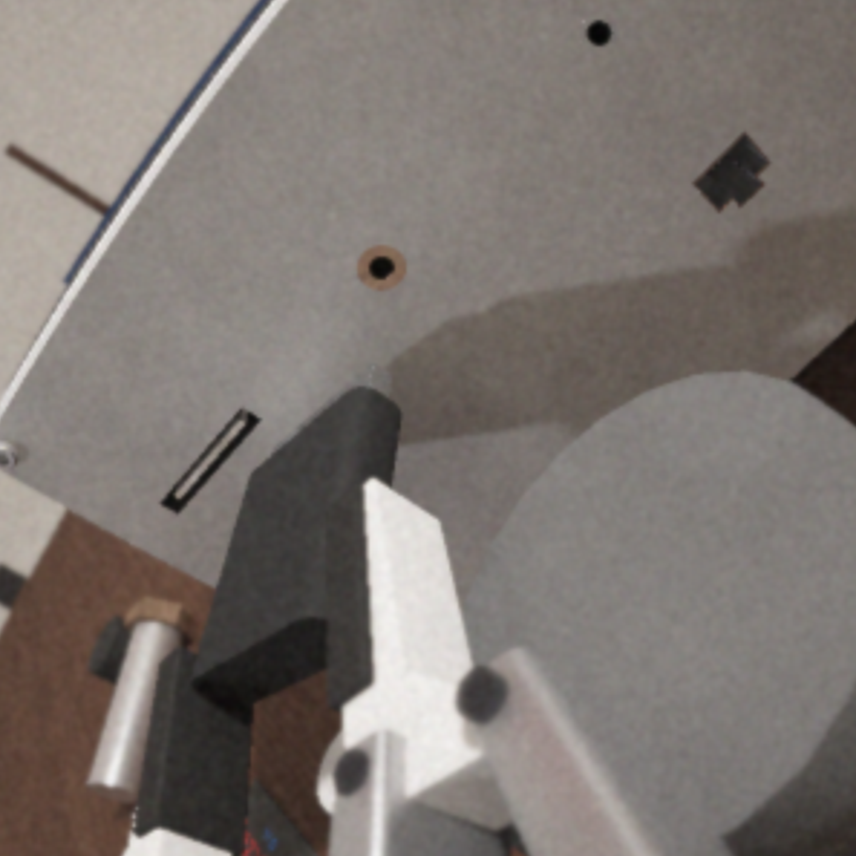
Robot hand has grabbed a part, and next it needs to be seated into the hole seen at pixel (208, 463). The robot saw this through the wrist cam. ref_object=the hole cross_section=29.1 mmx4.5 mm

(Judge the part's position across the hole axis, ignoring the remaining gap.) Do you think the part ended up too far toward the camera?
Yes

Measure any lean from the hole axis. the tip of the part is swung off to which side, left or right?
right

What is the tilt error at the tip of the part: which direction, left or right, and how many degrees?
Right, 8°

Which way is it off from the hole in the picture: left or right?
Right

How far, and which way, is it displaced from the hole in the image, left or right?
21 mm right

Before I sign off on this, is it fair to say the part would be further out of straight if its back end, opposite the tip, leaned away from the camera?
Yes

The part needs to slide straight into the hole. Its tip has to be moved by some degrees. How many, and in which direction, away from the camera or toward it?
10 degrees, away from the camera.
